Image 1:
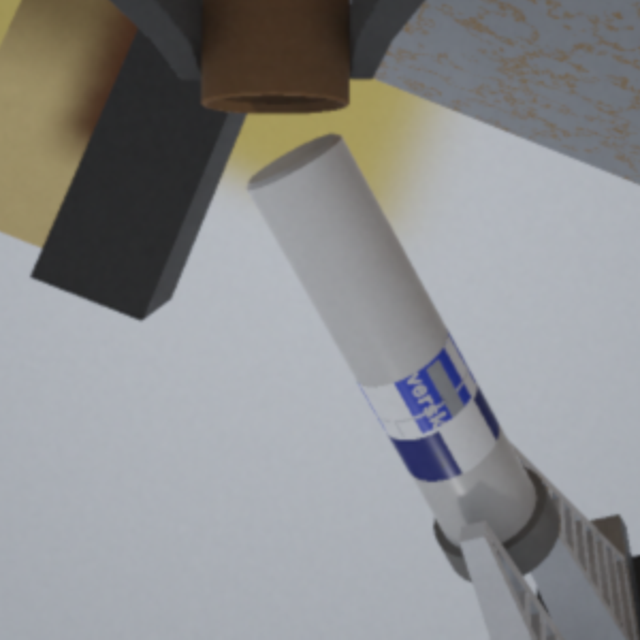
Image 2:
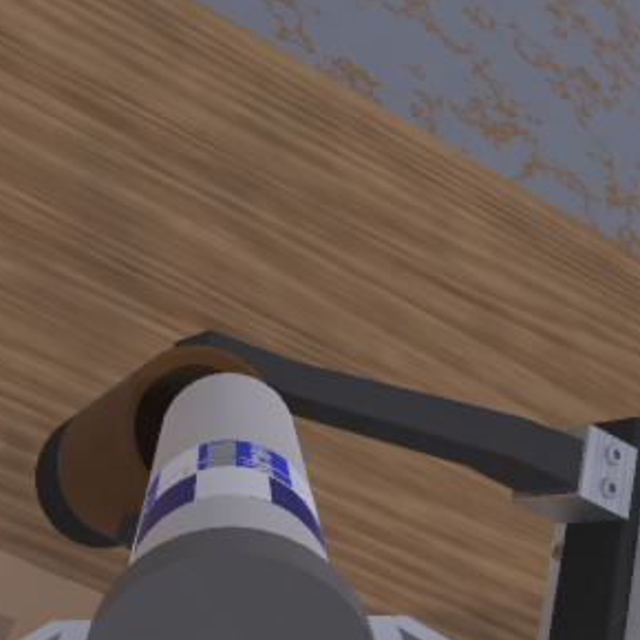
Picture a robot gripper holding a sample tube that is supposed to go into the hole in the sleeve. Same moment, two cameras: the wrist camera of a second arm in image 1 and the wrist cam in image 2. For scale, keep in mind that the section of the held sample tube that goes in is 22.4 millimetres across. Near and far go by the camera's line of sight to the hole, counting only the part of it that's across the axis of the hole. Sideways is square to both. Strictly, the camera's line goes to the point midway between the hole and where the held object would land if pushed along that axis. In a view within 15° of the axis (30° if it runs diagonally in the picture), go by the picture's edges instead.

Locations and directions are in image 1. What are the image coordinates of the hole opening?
(276, 105)

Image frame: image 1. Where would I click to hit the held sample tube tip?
(291, 157)

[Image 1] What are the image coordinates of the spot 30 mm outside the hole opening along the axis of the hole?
(275, 251)

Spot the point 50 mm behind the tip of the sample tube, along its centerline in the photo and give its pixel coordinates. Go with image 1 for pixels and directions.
(404, 359)

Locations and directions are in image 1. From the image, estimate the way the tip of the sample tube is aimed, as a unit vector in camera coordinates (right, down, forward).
[-0.48, -0.86, -0.14]

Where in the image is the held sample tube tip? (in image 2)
(228, 437)

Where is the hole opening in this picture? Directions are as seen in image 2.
(203, 428)

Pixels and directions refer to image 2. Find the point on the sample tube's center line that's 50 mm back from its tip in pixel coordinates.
(229, 531)

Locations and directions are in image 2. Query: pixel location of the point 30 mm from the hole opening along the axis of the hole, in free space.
(272, 394)

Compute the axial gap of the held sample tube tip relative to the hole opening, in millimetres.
10.9 mm

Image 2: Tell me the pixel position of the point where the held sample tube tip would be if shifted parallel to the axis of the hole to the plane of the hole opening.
(205, 448)

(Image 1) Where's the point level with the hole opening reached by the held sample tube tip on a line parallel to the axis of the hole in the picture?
(291, 104)

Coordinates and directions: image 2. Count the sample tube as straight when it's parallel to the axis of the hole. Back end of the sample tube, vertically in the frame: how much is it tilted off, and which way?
11.8°, down

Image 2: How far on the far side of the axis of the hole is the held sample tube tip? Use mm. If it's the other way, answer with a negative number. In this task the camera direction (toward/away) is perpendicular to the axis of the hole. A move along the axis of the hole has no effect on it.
-1.3

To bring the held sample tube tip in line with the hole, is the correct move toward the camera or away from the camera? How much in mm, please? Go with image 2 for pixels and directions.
Away, 1.3 mm

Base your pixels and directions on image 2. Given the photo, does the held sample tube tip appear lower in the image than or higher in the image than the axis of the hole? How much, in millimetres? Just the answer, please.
Lower, 3.2 mm

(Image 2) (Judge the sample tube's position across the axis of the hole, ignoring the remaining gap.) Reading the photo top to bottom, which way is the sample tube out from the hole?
Toward the bottom

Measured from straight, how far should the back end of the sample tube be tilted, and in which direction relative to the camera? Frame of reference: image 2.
29.7°, away from the camera

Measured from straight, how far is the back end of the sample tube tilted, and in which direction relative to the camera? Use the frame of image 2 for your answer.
29.7°, toward the camera
